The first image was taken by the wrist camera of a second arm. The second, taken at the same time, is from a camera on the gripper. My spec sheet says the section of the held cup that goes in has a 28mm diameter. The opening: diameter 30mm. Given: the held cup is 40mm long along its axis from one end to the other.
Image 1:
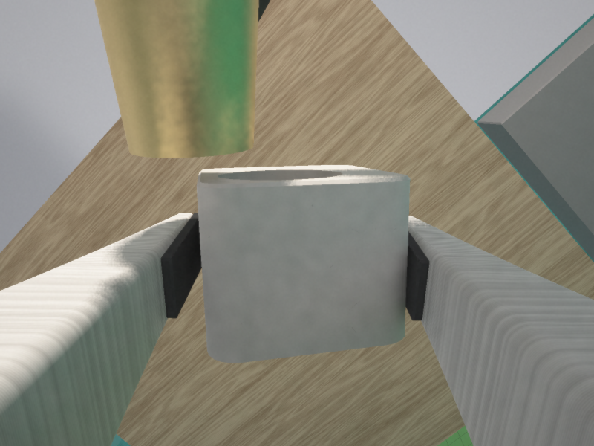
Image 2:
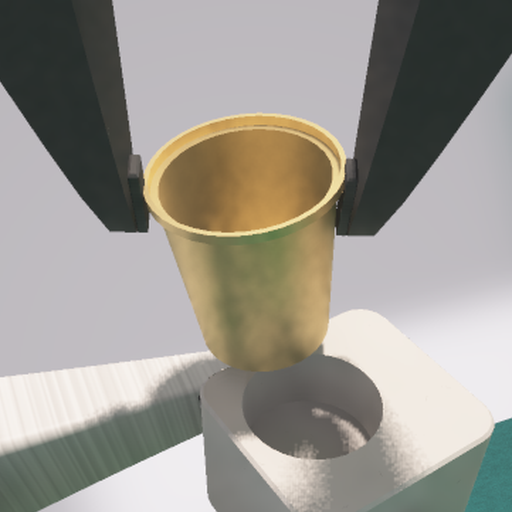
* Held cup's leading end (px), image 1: (193,148)
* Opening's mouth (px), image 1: (280,174)
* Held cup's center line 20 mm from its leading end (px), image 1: (184,55)
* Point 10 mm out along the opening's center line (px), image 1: (279,131)
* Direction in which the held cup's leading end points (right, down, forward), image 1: [0.02, 0.95, 0.32]
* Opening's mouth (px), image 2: (312,403)
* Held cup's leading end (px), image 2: (265,323)
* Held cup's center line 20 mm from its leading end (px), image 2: (255,254)
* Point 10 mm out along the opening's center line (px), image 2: (315,370)
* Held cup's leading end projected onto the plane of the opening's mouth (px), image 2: (265,345)
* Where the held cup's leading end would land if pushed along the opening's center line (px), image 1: (195,176)
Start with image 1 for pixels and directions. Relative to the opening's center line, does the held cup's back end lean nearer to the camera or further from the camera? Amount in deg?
Nearer, 7°
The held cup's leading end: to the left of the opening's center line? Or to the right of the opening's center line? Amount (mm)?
Left, 20.2 mm
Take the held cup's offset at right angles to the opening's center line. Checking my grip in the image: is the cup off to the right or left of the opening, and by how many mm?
Left, 20.2 mm
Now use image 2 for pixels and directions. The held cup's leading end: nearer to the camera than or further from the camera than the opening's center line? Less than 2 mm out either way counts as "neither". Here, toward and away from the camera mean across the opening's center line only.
Further
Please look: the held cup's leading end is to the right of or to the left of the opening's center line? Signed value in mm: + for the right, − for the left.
-11.0
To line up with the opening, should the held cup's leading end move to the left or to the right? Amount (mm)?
Right, 11.0 mm
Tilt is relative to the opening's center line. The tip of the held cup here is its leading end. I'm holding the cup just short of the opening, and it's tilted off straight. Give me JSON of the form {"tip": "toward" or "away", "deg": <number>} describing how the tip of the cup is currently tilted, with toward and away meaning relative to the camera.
{"tip": "away", "deg": 3}
